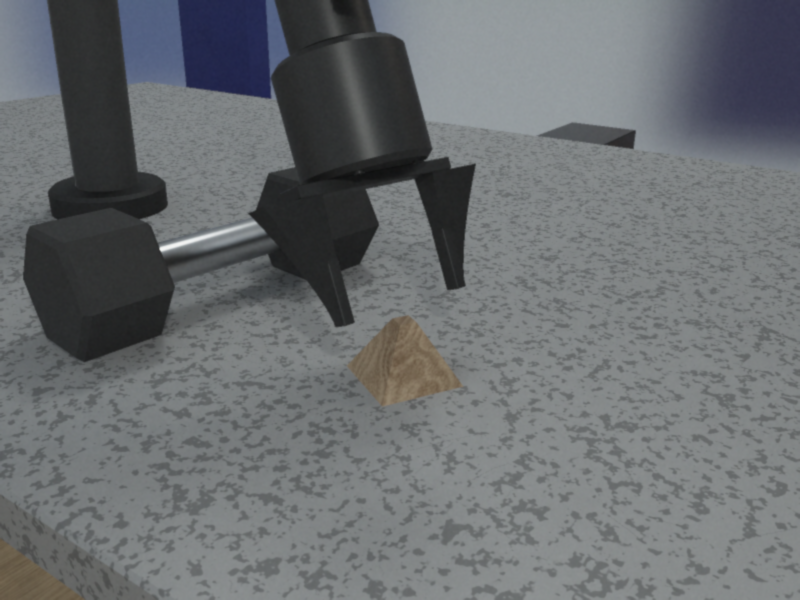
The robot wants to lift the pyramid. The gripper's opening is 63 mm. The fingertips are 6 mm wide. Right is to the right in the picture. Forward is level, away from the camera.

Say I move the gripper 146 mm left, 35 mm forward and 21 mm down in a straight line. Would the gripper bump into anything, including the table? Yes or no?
Yes
